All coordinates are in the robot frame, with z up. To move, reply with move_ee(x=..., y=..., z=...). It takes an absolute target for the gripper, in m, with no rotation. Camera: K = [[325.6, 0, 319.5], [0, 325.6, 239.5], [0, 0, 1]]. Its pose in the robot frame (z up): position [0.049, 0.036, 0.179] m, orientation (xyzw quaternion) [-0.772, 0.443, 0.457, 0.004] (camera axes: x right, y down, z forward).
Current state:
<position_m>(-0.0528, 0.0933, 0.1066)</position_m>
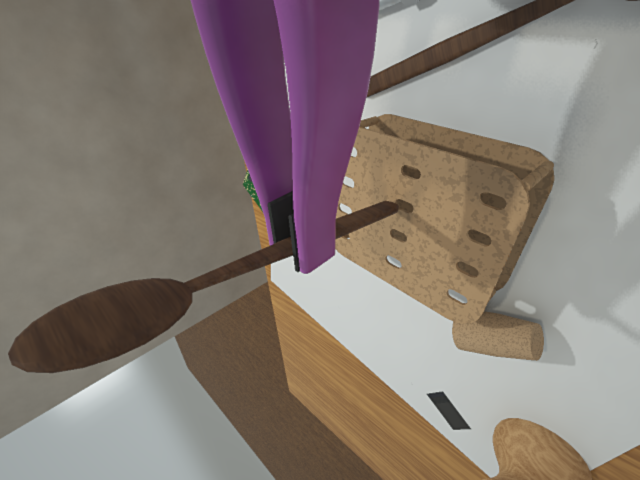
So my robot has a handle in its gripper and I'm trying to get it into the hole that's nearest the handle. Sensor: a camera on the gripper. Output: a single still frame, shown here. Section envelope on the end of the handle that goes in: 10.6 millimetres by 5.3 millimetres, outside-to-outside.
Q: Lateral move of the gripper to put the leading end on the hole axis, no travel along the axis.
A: move_ee(x=-0.0502, y=0.0883, z=0.1066)
